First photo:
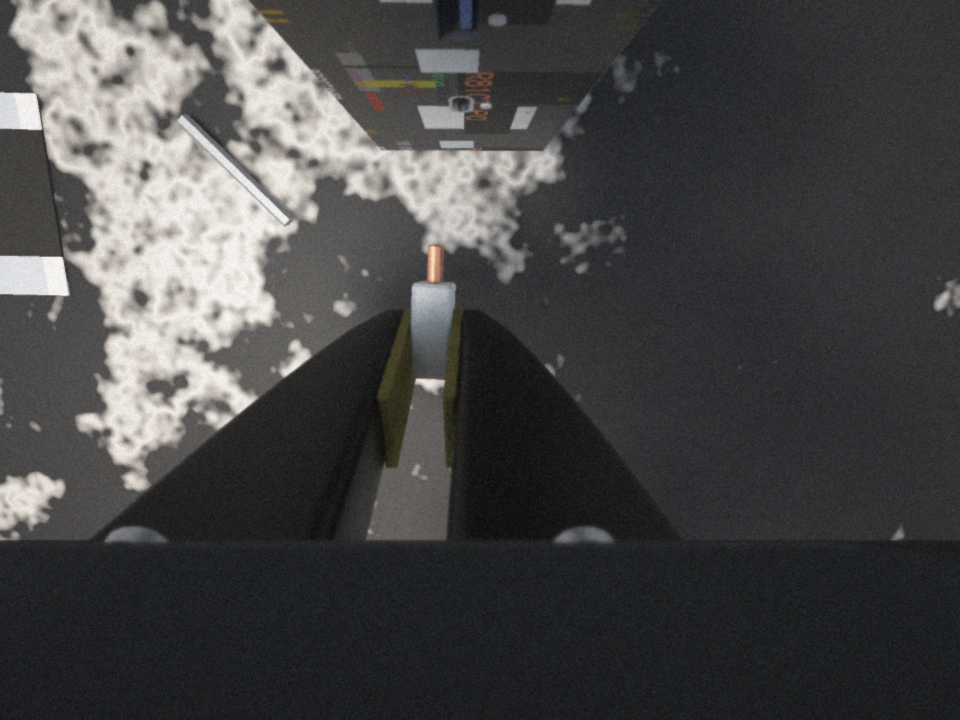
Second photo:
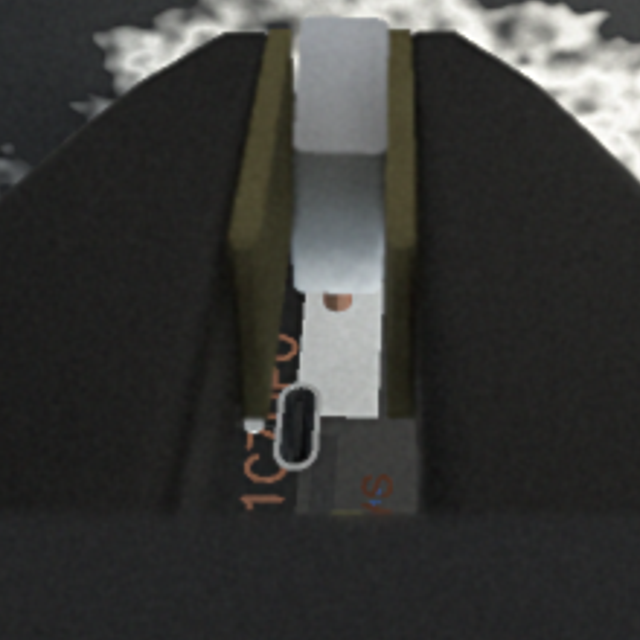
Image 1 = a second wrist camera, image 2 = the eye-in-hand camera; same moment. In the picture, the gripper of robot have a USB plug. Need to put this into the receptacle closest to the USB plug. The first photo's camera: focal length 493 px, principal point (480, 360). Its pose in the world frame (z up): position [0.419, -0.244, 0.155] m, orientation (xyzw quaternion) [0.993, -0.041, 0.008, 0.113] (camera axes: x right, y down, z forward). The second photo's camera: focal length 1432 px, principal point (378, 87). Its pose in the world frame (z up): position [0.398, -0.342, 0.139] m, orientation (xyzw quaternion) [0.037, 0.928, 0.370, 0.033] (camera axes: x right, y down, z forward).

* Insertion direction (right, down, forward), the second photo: [0.01, 0.72, 0.69]
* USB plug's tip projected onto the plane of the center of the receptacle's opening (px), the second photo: (346, 431)
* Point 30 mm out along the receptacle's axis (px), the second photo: (279, 230)
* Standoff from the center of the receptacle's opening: 25 mm
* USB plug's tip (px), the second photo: (338, 275)
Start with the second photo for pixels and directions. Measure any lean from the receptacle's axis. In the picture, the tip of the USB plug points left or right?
left
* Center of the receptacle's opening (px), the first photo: (461, 104)
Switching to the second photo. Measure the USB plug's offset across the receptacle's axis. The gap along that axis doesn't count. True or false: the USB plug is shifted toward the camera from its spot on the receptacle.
True
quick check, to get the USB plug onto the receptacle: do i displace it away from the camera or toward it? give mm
away from the camera, 1 mm
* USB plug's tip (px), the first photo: (436, 245)
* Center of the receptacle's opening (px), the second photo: (297, 425)
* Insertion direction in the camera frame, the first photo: [0.00, -0.97, -0.22]
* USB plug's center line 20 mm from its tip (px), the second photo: (341, 120)
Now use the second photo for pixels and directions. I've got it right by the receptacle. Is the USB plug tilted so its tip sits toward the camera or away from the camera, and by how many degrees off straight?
Tip away from the camera, 2°
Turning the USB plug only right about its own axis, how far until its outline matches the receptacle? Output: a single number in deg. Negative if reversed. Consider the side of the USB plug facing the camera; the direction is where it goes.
-1
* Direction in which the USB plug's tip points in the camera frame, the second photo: [-0.03, 0.70, 0.71]
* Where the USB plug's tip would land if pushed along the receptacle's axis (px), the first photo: (433, 103)
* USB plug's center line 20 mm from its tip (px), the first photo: (433, 349)
